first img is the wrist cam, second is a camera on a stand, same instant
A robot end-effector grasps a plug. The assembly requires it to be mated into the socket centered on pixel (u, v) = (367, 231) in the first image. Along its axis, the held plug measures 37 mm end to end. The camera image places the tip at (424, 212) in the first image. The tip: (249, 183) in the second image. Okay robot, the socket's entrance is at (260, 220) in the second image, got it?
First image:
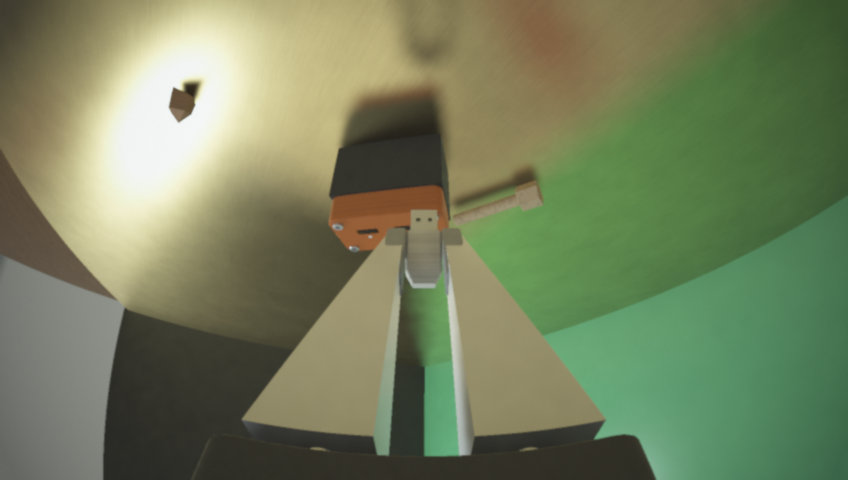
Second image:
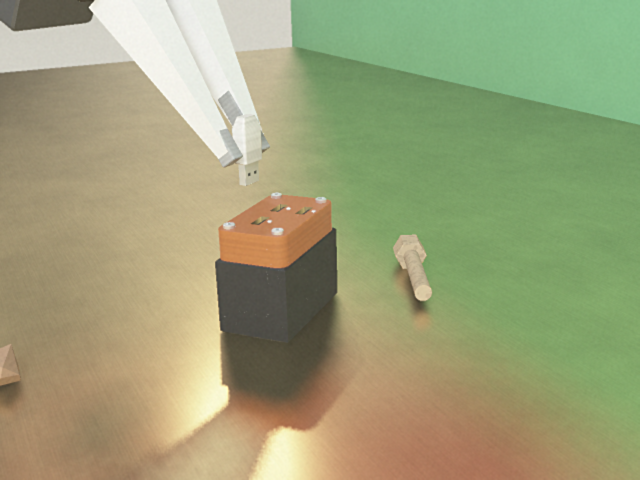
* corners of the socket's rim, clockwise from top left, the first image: (355, 230), (376, 228), (379, 232), (358, 234)
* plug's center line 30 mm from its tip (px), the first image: (423, 271)
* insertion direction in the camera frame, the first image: [0.01, -0.88, 0.48]
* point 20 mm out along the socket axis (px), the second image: (258, 181)
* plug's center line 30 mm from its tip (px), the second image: (246, 128)
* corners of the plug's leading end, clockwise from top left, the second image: (239, 185), (253, 179), (259, 180), (246, 186)
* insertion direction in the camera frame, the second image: [0.03, 0.94, 0.34]
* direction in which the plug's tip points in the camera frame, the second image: [0.03, 0.94, 0.34]
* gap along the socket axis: 0.72 cm
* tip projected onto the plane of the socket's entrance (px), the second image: (250, 195)
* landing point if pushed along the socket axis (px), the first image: (424, 199)
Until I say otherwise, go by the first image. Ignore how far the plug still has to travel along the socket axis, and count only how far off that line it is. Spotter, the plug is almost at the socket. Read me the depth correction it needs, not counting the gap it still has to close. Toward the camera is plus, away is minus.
-33.9 mm
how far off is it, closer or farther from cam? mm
closer, 33.9 mm
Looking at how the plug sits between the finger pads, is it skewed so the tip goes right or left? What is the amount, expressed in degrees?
right, 0.2°
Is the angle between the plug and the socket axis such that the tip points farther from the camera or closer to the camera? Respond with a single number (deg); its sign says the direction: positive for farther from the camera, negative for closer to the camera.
0.0
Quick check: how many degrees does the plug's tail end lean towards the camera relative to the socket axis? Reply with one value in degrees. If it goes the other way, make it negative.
0.0
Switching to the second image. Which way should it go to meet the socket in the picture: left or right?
Right
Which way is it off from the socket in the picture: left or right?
Left
